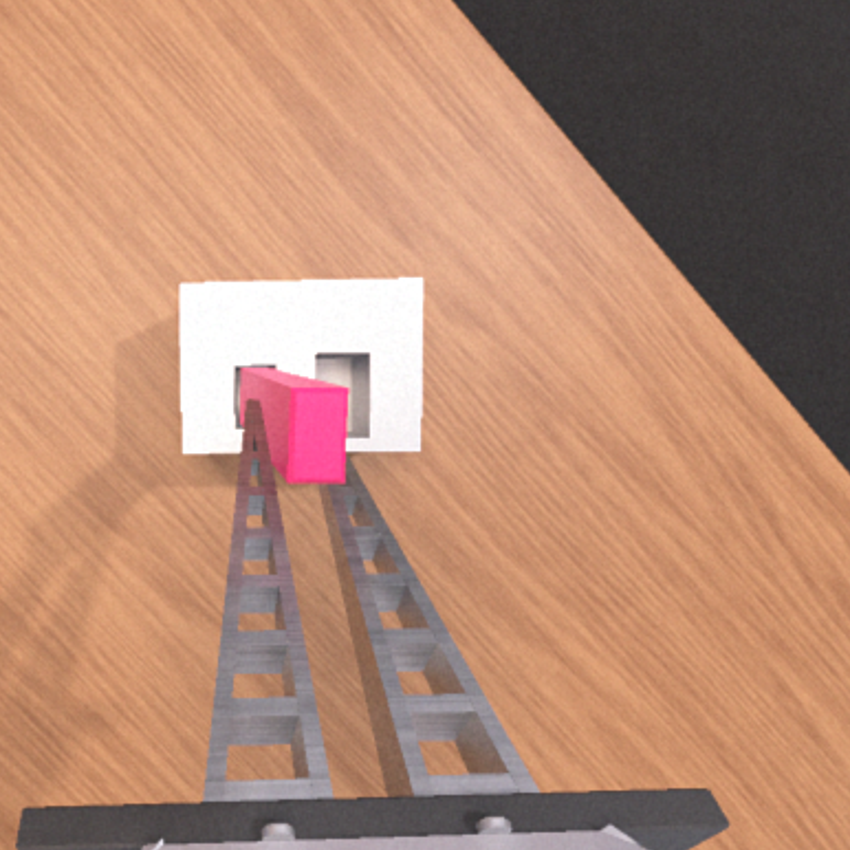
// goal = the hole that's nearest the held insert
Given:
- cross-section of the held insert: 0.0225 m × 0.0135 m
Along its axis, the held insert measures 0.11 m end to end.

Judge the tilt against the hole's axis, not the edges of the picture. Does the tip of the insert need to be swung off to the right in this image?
Yes.
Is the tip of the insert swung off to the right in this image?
No.
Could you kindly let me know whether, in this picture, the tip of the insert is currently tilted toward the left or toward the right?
The tip is tilted toward the left.
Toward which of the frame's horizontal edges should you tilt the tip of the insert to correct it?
Toward the bottom edge
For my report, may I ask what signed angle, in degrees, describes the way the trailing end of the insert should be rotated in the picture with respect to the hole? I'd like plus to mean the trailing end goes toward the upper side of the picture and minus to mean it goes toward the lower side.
+5°
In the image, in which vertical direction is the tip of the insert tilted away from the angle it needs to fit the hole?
Up
